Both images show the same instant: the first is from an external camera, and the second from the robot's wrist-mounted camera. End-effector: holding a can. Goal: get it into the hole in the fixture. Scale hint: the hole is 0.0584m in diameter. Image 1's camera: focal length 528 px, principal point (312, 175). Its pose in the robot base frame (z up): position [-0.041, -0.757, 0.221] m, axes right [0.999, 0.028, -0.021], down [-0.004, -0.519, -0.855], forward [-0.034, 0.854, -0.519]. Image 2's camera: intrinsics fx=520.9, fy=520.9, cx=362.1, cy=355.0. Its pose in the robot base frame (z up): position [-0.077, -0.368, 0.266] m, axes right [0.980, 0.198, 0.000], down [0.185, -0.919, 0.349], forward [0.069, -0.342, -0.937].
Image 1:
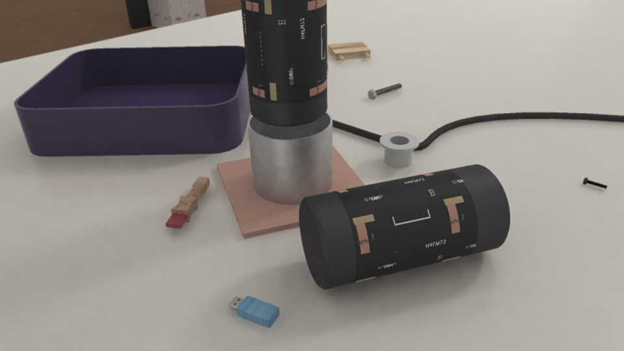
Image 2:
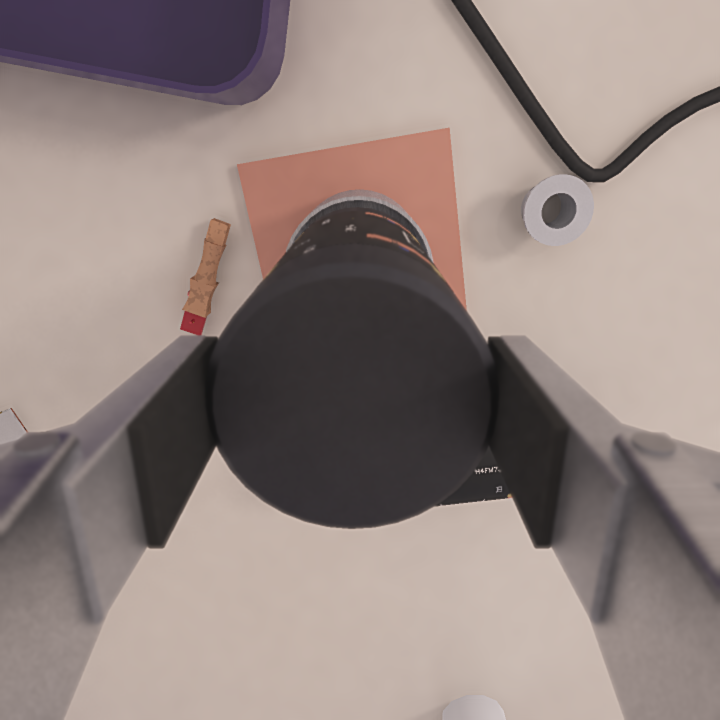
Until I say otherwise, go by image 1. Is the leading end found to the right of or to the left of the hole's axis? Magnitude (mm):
0 mm
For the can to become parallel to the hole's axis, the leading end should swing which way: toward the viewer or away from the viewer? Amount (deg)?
0°
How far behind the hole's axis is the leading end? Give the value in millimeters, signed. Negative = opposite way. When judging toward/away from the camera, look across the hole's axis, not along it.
0
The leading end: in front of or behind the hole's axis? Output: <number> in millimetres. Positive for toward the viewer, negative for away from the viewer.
0
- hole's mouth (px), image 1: (290, 120)
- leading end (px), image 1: (289, 110)
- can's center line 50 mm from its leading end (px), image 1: (285, 41)
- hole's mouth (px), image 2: (358, 274)
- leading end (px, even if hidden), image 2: (357, 279)
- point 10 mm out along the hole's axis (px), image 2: (358, 280)
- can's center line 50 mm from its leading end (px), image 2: (355, 314)
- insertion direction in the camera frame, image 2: [0.00, -0.35, 0.94]
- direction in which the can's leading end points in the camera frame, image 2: [0.00, -0.35, 0.94]
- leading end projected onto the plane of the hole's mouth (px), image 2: (357, 275)
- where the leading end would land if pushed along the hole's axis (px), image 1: (289, 120)
